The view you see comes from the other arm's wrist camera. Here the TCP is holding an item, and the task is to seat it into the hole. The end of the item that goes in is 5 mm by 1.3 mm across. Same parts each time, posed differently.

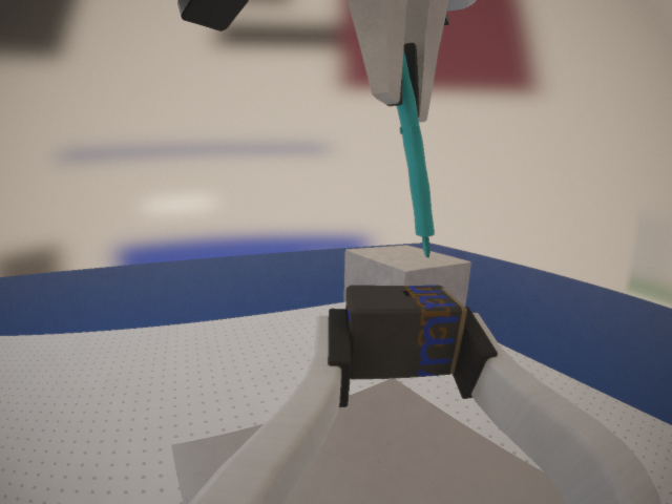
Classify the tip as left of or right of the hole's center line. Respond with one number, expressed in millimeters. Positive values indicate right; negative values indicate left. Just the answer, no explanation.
5.3
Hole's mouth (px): (406, 293)
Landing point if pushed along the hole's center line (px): (423, 293)
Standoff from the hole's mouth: 12.0 mm

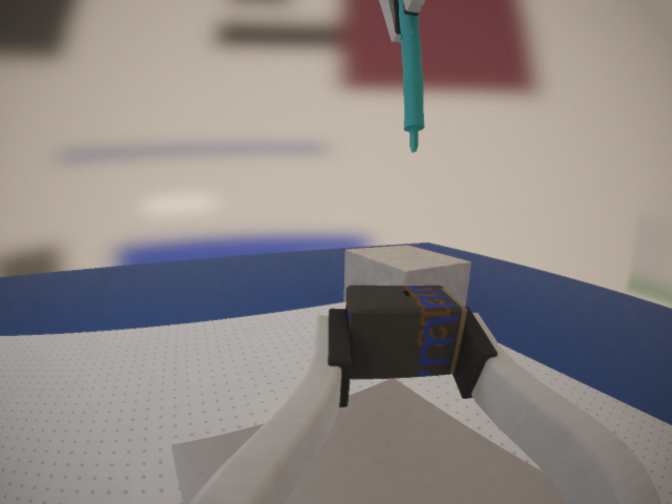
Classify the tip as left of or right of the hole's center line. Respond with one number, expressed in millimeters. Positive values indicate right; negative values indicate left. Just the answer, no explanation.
0.0
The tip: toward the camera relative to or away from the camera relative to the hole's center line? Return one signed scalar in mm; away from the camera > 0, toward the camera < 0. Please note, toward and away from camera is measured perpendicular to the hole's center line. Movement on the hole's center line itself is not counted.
0.0
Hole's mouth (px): (406, 293)
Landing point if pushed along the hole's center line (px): (406, 293)
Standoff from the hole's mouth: 43.5 mm
